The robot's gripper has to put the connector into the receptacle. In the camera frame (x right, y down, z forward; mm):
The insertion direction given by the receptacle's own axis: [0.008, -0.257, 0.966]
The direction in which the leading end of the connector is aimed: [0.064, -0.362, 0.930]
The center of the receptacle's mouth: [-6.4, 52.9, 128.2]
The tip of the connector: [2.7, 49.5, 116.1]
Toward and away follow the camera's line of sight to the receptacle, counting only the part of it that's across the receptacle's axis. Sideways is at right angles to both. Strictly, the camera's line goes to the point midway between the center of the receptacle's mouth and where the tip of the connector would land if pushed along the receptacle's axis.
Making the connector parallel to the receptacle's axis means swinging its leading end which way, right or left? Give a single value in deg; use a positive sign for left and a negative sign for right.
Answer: 3
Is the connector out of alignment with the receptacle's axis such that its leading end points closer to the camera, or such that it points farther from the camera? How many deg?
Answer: closer, 6°
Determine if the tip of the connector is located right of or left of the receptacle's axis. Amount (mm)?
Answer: right, 9.0 mm
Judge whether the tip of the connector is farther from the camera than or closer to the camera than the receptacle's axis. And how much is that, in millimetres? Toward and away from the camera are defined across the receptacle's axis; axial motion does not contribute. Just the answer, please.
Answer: closer, 6.7 mm
